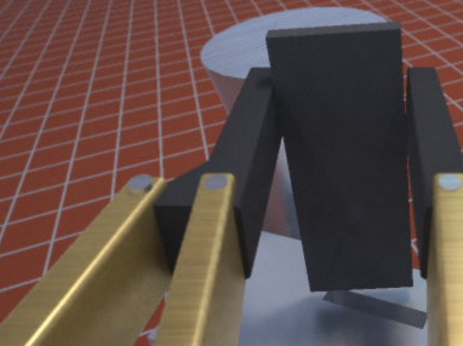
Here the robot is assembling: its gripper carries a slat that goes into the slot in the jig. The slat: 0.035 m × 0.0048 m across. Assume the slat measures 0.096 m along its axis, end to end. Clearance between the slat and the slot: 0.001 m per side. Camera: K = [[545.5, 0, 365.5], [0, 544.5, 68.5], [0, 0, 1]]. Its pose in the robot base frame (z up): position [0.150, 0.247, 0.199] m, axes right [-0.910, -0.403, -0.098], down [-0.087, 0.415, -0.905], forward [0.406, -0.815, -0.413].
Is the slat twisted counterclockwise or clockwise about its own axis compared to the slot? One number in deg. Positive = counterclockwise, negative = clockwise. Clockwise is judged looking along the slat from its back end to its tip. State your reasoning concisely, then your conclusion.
Across its tip, its midline runs from x=311, y=286 to x=412, y=281
Matched to the slot, that would run from x=316, y=270 to x=410, y=299
So it's rolled about 24° counterclockwise
So: 24
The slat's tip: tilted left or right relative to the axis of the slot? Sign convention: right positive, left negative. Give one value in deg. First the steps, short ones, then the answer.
Tip at x=361, y=284
50 mm back along its center line: x=348, y=168
If it were straight, that would be at x=345, y=162
The difference has a component of 2.9 px right
At about 3.31 px/mm, that's 2.9 / 3.31 = 0.9 mm
Its back end leans asin(0.9 / 50) = 1° that way, so its tip points left
So: -1
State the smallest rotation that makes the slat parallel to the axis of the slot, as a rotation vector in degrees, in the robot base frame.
[3, 3, 0]
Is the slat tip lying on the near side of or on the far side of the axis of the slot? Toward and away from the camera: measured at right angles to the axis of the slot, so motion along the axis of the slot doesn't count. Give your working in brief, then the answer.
Tip at x=361, y=284, slot at x=374, y=306
Gap along the axis ≈ 6.1 mm
Pushed straight in, it lands at x=363, y=297
Its miss has a component of 10.7 px to the far side
Scale that way ≈ 2.32 px/mm
Offset = 10.7 / 2.32 = 4.6 mm
So: Far side
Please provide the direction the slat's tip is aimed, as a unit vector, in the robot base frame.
[0.05, -0.05, -1.00]
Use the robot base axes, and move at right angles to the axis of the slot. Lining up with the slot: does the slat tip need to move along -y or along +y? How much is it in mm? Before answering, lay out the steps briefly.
Move right ≈ 3.3 mm, along [-0.87, -0.49, 0.00]
Move to the far side ≈ -4.6 mm, along [0.49, -0.87, 0.00]
y: 3.3 × -0.49 + -4.6 × -0.87 = 2.4 mm
So: 2.4 mm +y
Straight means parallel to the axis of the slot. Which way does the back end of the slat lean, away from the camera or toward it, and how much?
Toward the camera, 4 degrees.
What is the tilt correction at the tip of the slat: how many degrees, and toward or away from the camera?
4° toward the camera
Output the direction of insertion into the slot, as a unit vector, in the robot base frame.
[0.00, 0.00, -1.00]
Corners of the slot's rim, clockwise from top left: x=330, y=285, x=429, y=313, x=422, y=329, x=322, y=299
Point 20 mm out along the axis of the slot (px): x=368, y=261
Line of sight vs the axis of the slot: 42°
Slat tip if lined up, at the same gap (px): x=372, y=293
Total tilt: 4°
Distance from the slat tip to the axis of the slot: 5.7 mm
